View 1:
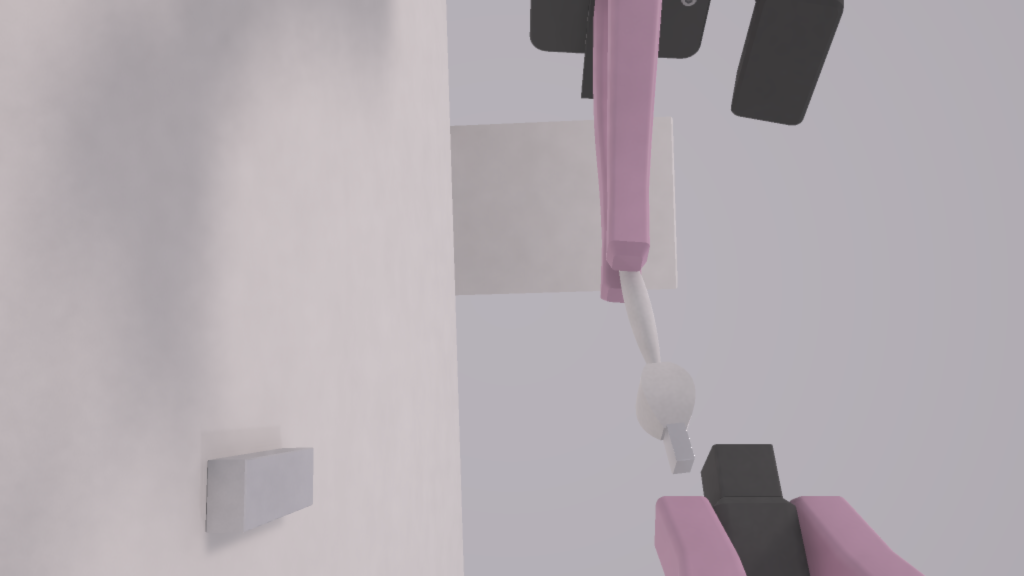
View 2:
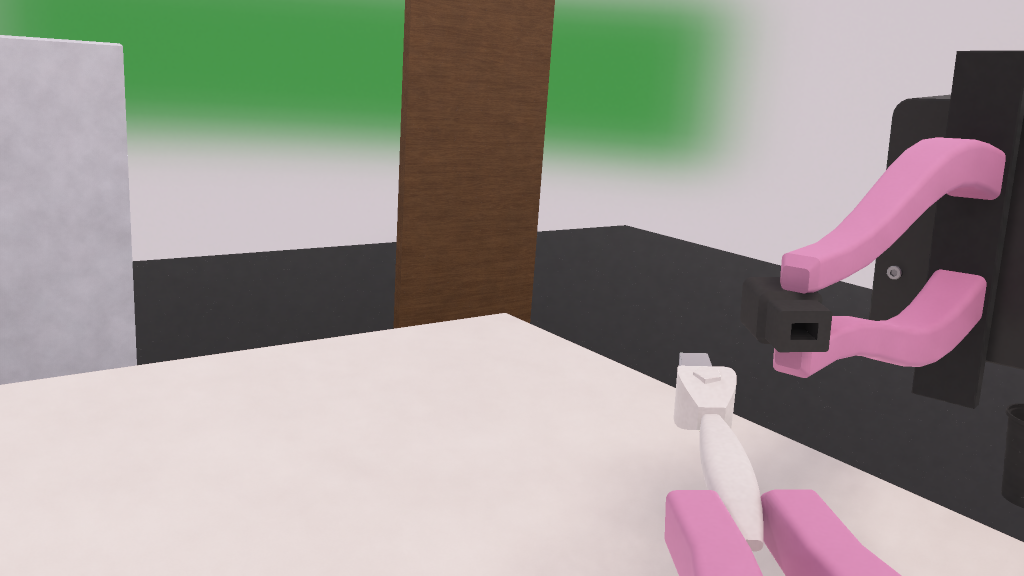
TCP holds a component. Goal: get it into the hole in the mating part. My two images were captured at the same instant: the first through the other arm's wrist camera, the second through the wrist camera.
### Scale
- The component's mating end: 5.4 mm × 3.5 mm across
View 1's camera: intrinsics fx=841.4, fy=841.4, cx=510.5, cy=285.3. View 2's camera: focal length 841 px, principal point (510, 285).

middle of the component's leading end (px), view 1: (683, 466)
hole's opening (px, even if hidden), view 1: (735, 459)
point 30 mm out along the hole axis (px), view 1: (708, 299)
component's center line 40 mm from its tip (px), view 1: (636, 299)
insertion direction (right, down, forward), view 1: [0.00, 0.81, -0.59]
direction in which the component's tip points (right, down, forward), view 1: [0.12, 0.76, -0.63]
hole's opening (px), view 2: (804, 331)
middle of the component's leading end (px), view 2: (692, 360)
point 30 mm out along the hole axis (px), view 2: (864, 385)
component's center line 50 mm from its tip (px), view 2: (743, 522)
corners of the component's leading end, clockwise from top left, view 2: (679, 352), (707, 352), (705, 368), (678, 368)
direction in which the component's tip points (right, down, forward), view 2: [0.05, -0.38, 0.92]
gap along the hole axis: 9.9 mm
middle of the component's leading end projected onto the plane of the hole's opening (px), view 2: (682, 344)
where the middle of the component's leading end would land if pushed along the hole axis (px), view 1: (690, 518)
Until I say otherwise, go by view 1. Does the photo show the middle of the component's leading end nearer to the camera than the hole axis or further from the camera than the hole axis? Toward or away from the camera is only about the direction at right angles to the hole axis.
further
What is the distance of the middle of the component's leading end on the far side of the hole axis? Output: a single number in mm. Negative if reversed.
23.9
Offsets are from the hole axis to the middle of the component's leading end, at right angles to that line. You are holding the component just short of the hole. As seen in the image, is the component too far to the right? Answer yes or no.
No
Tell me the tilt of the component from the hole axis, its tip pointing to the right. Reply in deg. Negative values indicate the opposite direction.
8
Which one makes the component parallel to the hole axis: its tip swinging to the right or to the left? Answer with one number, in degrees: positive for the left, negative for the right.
8
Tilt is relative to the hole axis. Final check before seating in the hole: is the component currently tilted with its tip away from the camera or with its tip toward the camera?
It is tilted with its tip 2° toward the camera.
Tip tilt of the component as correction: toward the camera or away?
As correction, the tip should be tilted 2° away from the camera.
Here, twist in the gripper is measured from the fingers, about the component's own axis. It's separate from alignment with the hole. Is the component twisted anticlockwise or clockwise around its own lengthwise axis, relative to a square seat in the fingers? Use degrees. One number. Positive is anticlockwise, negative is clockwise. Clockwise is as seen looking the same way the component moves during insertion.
0
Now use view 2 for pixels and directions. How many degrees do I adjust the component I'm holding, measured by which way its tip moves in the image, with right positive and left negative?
-4°
